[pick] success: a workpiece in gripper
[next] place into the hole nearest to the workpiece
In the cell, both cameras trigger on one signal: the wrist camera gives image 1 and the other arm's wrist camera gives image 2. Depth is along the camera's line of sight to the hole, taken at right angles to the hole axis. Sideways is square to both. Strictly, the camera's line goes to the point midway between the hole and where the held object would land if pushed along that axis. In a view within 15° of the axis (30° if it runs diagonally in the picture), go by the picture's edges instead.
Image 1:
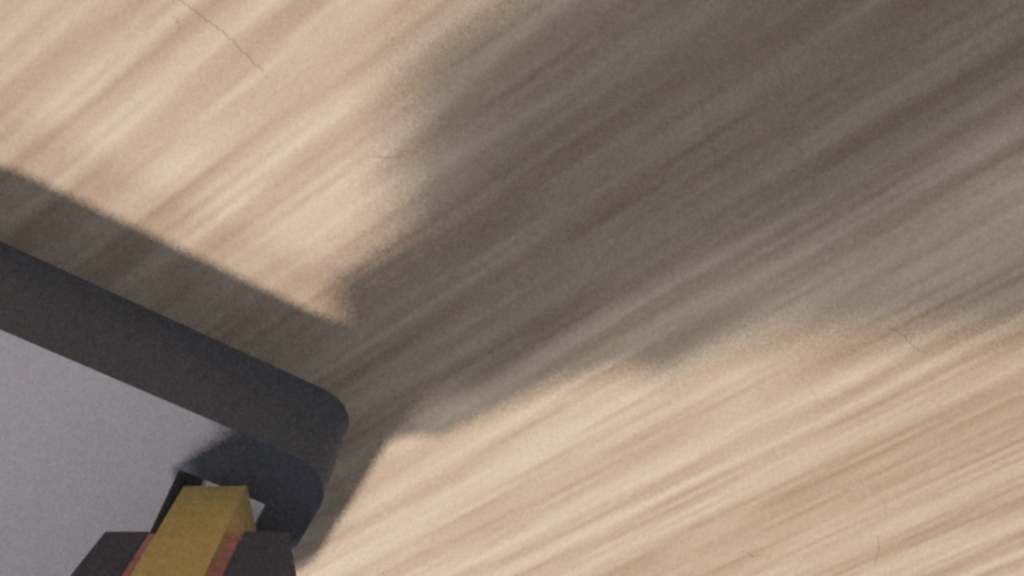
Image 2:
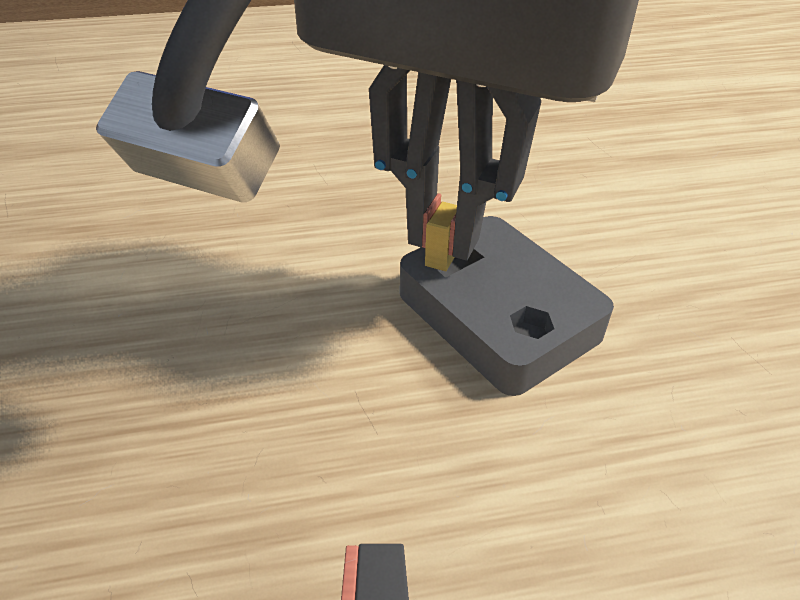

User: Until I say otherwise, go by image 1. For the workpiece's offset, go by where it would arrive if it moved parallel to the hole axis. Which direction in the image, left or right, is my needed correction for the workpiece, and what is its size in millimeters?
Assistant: Left, 3.3 mm

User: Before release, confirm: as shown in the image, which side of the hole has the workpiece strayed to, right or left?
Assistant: Right

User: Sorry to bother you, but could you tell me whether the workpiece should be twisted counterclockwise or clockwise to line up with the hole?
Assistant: Clockwise

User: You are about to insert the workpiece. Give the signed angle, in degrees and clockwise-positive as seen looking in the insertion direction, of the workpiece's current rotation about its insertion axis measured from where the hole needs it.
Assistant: -30°

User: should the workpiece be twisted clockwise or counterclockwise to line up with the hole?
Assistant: clockwise

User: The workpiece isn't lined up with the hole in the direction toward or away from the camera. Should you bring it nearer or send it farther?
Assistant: Farther

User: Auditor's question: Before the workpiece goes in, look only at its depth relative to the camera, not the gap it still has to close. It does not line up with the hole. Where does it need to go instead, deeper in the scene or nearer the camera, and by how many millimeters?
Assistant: Deeper in the scene, 4.9 mm
